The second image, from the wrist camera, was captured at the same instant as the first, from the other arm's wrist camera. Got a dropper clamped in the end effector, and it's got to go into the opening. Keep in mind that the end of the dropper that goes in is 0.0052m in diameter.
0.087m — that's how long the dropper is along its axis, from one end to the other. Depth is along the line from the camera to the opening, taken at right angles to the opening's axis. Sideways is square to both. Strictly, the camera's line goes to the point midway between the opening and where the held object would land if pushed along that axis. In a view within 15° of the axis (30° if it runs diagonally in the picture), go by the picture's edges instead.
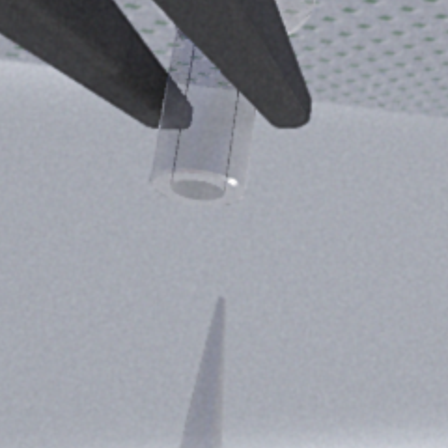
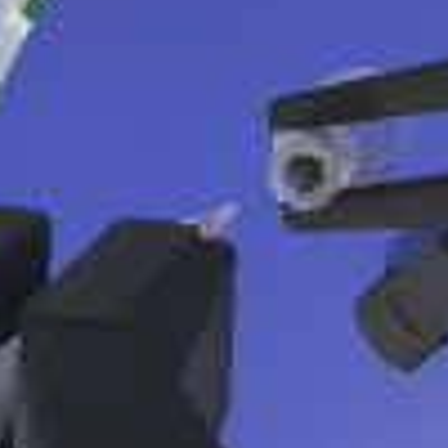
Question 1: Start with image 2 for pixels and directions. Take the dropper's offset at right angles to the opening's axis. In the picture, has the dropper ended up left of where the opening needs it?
Yes

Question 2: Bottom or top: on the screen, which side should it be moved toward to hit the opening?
top

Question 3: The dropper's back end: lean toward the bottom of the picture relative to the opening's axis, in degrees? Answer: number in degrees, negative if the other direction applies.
0
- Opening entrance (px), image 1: (197, 190)
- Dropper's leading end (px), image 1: (221, 298)
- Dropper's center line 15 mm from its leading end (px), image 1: (205, 417)
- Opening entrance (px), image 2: (304, 174)
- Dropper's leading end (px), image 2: (233, 206)
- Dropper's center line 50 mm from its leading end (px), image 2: (99, 313)
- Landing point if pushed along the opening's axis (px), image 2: (252, 191)
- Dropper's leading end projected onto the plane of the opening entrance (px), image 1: (233, 215)
